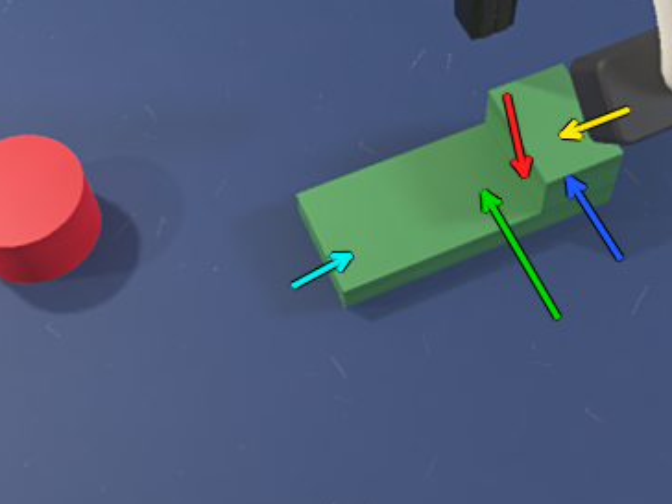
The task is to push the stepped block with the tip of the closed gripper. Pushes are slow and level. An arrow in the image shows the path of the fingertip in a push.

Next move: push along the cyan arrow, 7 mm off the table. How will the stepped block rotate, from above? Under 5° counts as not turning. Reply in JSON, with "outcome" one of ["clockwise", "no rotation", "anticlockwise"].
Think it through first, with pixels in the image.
The push goes from (294, 285) to (349, 255).
In the image, it goes mostly right.
The center of mass is at (484, 179). Projected to the push's height, it's at (483, 187).
The push's line passes through the center of mass.
Pushing right, through the center of mass, slides it with almost no turn.
Answer: {"outcome": "no rotation"}
